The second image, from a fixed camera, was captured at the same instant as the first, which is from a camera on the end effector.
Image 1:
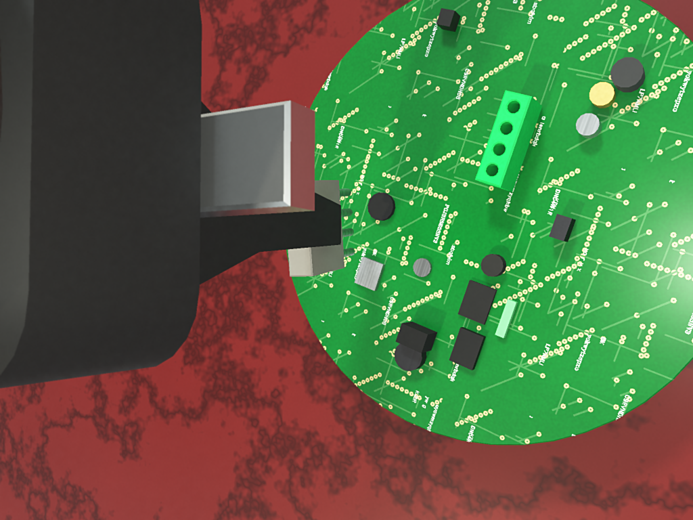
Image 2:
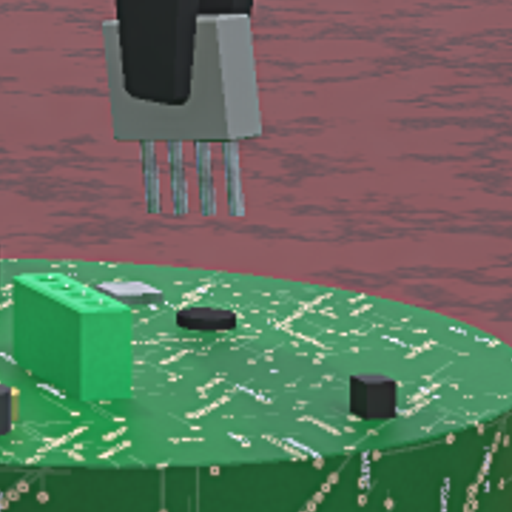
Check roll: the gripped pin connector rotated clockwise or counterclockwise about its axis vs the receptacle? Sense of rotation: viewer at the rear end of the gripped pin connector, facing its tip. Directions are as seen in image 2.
counterclockwise
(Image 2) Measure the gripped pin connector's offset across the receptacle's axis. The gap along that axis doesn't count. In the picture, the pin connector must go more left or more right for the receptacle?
More left
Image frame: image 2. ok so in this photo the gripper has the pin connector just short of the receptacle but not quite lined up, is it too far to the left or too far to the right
too far to the right
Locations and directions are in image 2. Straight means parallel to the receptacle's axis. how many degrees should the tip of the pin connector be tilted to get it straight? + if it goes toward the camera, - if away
-4°
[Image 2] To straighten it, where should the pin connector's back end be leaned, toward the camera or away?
It should be leaned toward the camera.
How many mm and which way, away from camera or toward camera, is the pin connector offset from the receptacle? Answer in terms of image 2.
40 mm away from the camera.
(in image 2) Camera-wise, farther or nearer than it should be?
Farther
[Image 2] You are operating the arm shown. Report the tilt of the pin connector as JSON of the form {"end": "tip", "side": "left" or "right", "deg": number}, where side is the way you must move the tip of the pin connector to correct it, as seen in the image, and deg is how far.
{"end": "tip", "side": "left", "deg": 6}
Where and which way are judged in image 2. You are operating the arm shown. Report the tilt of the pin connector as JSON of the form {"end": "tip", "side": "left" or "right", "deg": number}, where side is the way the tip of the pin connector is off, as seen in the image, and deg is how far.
{"end": "tip", "side": "right", "deg": 6}
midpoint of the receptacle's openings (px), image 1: (502, 138)
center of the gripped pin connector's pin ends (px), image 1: (349, 222)
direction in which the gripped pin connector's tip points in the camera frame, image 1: [0.45, -0.11, 0.88]
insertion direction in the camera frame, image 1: [0.48, 0.01, 0.88]
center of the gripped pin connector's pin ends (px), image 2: (195, 214)
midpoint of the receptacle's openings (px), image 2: (70, 290)
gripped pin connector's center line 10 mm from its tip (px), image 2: (187, 139)
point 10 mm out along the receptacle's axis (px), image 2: (70, 210)
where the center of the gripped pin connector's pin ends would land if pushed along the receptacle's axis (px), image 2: (195, 234)
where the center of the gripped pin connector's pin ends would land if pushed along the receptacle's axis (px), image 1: (354, 222)
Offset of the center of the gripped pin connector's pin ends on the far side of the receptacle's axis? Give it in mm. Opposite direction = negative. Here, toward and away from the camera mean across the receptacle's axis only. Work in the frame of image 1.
31
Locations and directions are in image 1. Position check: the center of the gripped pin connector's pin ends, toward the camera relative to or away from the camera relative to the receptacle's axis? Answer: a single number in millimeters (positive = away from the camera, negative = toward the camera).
31
